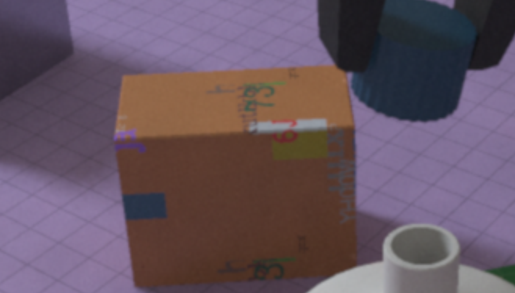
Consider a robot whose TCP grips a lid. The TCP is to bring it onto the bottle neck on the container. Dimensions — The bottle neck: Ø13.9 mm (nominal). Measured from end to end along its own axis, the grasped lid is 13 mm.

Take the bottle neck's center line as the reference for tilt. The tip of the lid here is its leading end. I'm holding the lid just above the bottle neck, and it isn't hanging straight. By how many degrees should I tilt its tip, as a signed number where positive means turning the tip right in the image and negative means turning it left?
10°
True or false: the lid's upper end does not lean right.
false
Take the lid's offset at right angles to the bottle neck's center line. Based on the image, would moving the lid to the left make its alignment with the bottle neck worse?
Yes
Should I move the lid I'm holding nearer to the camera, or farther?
I should move it nearer.
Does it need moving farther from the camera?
No.
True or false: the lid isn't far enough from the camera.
False
